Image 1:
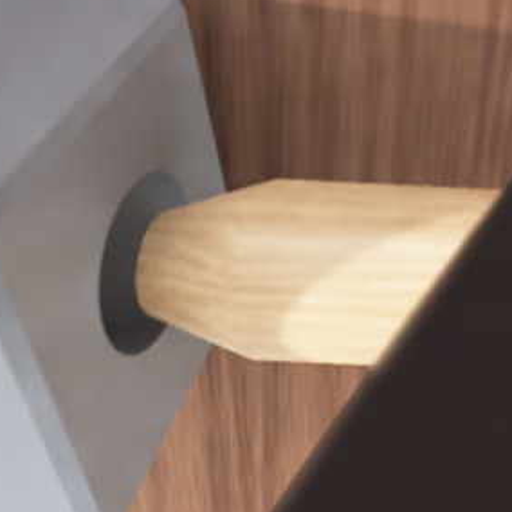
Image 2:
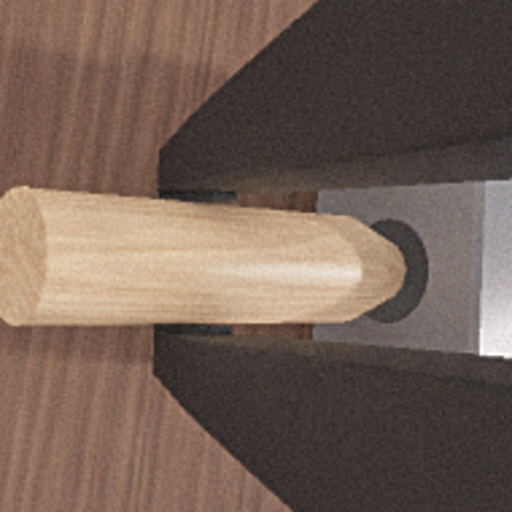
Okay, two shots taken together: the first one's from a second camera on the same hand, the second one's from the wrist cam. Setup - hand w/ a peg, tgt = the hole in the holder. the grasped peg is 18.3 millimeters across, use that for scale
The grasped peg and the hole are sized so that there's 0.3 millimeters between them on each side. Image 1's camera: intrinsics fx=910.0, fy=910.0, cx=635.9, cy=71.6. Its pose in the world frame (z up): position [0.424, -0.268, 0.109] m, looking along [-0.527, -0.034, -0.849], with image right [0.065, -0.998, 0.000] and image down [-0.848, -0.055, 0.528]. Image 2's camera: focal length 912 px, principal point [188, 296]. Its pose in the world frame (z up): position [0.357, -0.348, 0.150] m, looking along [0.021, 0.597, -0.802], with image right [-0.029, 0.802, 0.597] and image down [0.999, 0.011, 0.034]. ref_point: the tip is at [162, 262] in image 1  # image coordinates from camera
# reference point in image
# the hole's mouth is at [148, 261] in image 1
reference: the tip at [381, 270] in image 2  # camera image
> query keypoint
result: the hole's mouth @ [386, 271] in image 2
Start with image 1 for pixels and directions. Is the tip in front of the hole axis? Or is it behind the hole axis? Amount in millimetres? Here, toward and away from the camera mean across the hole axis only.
In front, 0.1 mm
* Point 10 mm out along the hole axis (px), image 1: [246, 265]
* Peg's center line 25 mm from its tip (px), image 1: [405, 273]
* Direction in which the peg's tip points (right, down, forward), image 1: [-1.00, -0.05, -0.03]
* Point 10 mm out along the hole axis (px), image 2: [347, 269]
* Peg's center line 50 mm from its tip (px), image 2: [151, 261]
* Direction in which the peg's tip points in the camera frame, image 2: [0.80, 0.01, 0.60]
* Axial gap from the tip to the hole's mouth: 1.4 mm
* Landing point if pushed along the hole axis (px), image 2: [387, 270]
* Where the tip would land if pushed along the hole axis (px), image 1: [148, 262]
